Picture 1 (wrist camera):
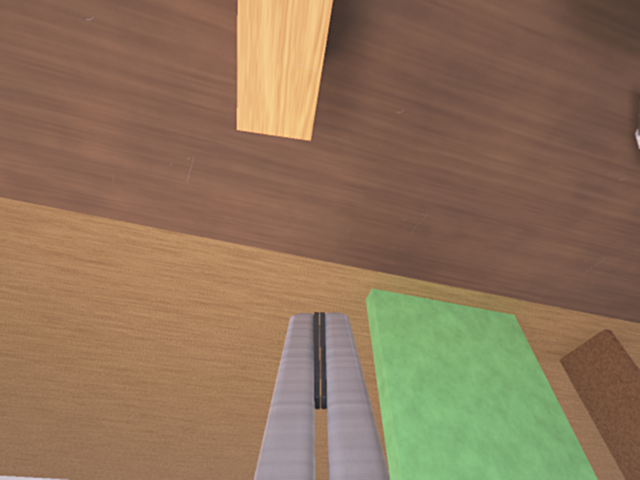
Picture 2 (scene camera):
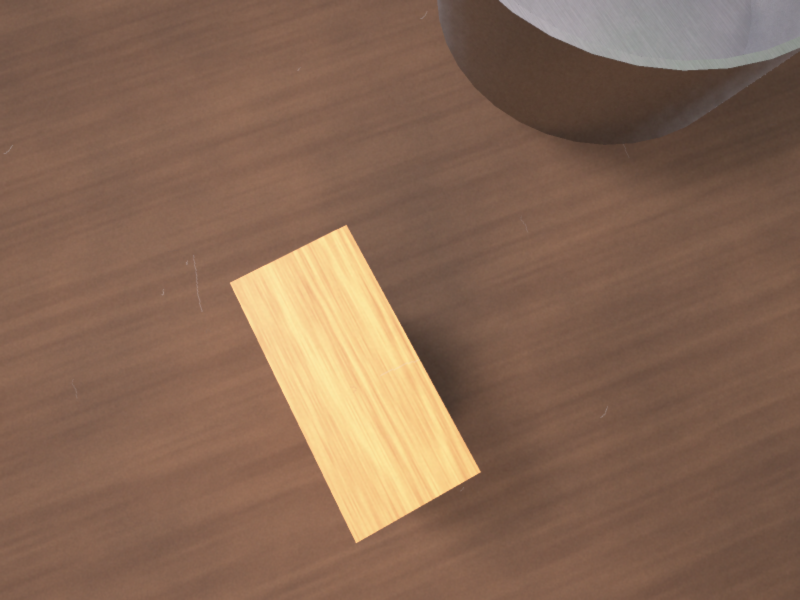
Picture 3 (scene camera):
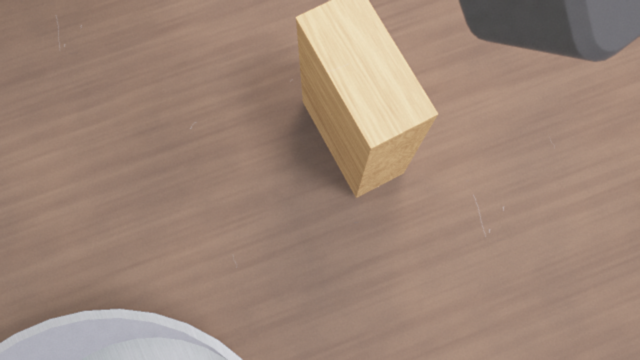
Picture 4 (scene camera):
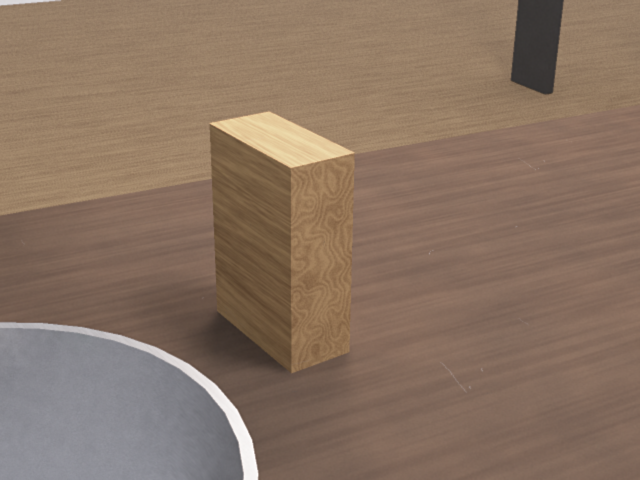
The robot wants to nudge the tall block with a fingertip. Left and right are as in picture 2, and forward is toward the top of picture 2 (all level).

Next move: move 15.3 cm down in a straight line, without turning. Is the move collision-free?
No.
